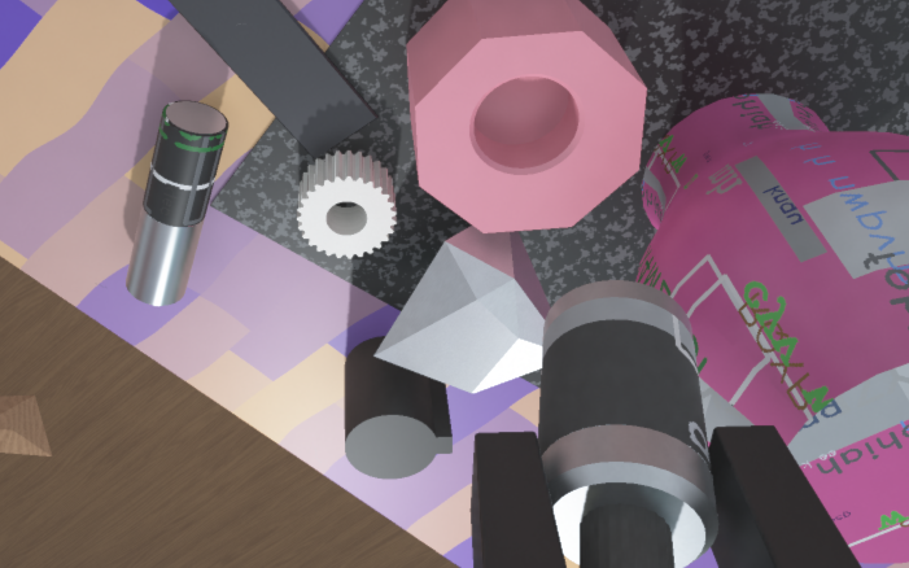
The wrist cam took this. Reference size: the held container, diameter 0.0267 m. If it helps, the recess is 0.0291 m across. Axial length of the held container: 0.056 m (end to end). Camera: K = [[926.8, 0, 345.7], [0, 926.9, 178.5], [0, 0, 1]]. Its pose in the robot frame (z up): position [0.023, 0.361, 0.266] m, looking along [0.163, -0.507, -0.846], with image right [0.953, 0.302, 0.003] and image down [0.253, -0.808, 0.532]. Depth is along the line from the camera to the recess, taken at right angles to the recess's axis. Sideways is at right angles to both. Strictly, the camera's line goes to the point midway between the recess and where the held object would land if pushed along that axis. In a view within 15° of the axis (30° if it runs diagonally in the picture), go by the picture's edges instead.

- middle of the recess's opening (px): x=527, y=126
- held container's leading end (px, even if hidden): x=616, y=327
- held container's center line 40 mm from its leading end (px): x=623, y=506
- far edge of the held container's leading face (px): x=630, y=370
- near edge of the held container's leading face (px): x=600, y=282
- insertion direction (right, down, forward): [0.00, -0.53, 0.85]
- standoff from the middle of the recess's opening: 0.092 m
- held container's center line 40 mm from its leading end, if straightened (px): x=681, y=504
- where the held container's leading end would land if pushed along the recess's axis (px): x=531, y=102

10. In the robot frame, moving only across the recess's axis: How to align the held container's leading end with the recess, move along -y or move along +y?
-y

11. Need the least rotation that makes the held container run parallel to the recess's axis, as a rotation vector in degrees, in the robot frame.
[-6, 11, 0]

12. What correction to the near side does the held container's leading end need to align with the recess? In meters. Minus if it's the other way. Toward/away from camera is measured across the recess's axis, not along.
-0.007

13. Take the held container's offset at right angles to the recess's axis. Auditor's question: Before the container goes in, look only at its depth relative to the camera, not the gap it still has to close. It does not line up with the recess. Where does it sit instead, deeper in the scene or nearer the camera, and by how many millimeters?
Nearer the camera, 7 mm

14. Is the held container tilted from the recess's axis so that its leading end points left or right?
right

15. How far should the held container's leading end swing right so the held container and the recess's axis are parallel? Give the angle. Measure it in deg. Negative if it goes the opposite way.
-12

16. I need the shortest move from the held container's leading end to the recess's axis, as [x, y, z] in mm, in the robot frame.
[1.8, -7.3, 0.0]

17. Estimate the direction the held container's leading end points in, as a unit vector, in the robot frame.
[0.19, 0.10, -0.98]

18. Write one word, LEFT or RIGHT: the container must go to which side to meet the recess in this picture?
LEFT

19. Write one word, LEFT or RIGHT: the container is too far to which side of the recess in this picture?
RIGHT
